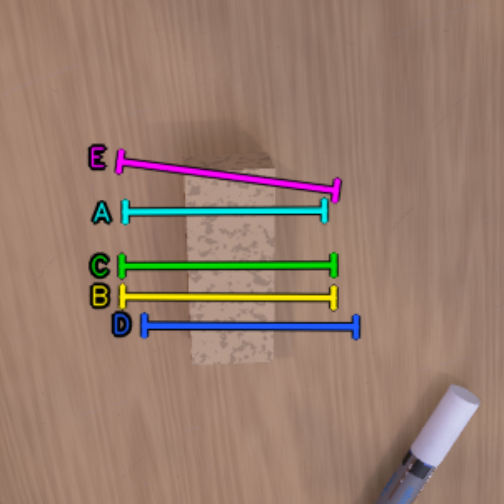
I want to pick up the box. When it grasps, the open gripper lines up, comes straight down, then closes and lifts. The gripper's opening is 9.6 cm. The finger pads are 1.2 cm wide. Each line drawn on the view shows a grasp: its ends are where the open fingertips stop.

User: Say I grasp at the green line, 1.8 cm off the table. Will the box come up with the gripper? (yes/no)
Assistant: yes
